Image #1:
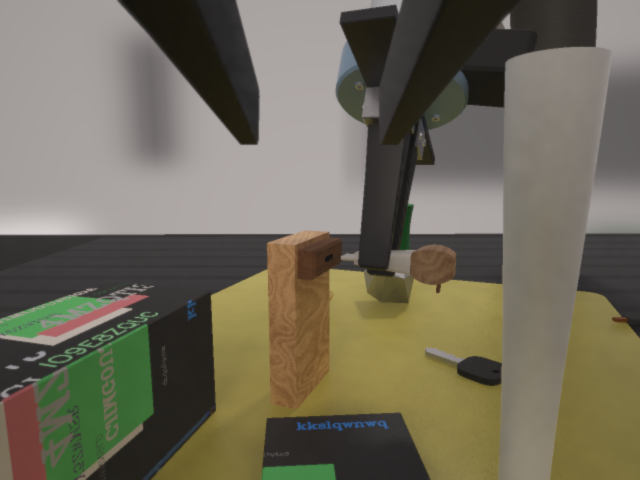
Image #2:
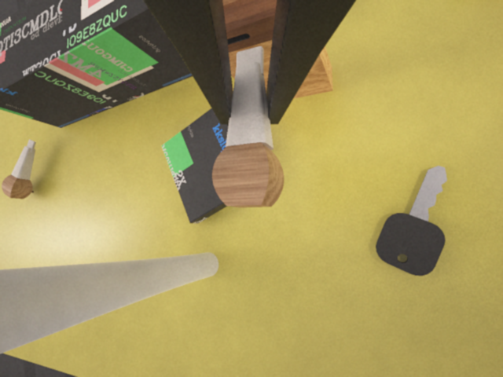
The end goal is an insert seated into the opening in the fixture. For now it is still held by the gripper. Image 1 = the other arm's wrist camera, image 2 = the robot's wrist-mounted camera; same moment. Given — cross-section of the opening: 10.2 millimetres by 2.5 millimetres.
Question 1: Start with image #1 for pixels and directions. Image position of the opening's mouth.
[329, 257]

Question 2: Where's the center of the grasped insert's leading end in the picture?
[343, 256]

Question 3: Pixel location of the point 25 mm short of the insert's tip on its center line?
[393, 260]

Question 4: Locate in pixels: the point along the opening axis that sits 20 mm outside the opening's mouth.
[368, 261]

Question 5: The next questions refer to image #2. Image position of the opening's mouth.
[235, 39]

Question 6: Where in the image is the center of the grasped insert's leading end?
[249, 50]

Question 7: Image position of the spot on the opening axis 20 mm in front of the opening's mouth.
[235, 93]

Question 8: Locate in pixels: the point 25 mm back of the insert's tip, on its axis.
[249, 121]

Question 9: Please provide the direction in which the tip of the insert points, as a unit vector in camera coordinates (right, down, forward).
[0.00, -0.99, 0.15]

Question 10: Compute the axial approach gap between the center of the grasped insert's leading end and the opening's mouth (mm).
6

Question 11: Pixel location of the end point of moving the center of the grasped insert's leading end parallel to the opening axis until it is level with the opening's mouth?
[249, 35]

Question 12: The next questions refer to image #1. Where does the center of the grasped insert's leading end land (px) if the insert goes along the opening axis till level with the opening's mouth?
[332, 255]

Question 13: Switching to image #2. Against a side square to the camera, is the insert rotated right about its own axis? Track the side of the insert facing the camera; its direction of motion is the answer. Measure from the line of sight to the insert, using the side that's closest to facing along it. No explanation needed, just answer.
no

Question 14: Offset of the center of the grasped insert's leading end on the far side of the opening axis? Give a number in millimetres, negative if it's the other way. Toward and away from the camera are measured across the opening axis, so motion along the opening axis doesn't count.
-2

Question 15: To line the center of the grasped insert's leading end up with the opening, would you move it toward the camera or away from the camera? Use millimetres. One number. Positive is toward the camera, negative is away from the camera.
-2

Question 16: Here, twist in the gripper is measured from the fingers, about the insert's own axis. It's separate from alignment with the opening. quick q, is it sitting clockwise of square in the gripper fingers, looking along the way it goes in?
no

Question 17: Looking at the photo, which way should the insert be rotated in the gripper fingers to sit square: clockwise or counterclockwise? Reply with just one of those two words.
clockwise

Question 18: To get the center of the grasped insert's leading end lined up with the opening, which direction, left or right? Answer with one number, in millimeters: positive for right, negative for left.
-5

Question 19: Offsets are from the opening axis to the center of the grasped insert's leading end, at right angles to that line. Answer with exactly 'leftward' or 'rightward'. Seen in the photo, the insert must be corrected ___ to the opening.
leftward

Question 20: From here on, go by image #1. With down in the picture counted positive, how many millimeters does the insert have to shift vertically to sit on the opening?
1 mm
